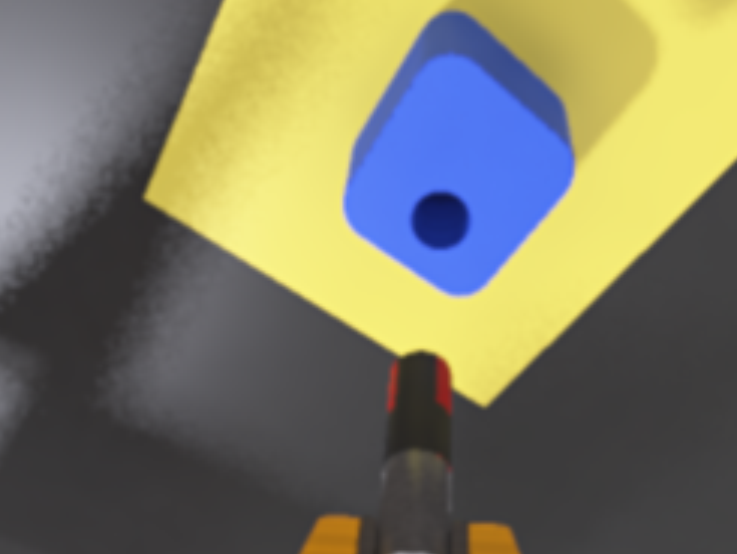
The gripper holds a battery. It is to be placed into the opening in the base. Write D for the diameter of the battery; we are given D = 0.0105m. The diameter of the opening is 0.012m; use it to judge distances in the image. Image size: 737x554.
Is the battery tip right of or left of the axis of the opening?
Left

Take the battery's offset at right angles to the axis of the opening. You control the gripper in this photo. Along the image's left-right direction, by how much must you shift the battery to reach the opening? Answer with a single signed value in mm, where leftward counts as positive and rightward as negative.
-2 mm

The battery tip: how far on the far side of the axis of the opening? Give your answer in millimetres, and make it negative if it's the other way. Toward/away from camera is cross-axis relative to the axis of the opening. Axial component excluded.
+4

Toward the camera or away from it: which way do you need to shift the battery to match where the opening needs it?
Toward

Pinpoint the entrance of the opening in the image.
(440, 221)

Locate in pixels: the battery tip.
(421, 374)

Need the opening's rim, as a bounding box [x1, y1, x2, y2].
[410, 190, 470, 250]

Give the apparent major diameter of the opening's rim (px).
60 px

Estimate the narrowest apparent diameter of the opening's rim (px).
59 px

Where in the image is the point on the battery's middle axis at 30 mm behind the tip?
(415, 503)

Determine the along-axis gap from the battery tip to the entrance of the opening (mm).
42 mm

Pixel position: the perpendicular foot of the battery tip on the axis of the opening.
(436, 353)

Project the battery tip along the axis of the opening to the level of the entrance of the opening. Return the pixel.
(428, 241)

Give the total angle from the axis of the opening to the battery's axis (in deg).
0 degrees
